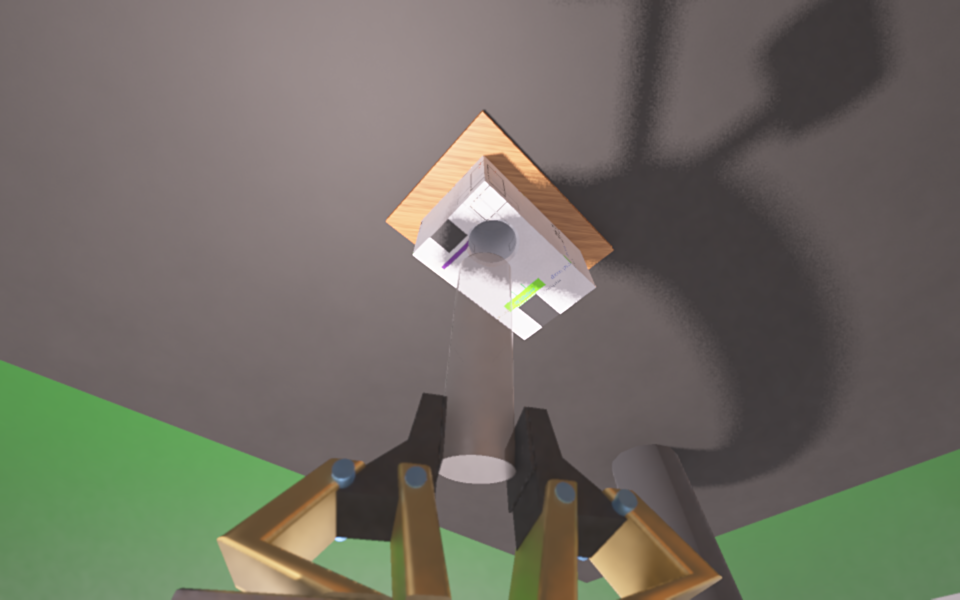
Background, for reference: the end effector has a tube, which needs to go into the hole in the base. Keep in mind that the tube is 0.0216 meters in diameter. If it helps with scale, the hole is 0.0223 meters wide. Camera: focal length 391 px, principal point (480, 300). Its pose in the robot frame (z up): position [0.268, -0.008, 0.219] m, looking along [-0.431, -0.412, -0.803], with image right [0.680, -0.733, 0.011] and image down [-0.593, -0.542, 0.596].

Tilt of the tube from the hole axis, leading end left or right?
Right

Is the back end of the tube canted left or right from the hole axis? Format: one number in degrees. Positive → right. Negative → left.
-4

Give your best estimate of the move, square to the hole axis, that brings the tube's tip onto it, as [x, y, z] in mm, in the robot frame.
[2.0, -3.6, 0.0]

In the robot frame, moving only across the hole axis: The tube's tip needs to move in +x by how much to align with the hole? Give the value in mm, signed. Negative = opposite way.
+2

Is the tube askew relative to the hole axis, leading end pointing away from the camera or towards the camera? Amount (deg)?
11 deg towards

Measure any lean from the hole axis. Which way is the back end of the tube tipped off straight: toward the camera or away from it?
The back end is tipped away from the camera.

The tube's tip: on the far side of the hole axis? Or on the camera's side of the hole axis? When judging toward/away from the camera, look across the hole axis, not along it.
Camera's side

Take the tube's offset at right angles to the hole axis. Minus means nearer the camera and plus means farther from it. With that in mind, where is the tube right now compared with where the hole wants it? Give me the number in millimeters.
-1 mm

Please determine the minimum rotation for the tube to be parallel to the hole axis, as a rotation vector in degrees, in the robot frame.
[-5, 10, 0]

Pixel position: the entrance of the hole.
(492, 243)

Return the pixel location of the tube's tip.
(484, 270)

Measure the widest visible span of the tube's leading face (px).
48

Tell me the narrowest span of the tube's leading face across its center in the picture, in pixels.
35

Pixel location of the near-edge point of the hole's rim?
(491, 221)

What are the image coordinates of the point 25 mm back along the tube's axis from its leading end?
(482, 318)

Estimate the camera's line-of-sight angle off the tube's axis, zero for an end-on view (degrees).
43

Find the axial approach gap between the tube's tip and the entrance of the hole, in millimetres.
25

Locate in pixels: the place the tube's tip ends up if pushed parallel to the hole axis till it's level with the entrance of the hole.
(483, 241)
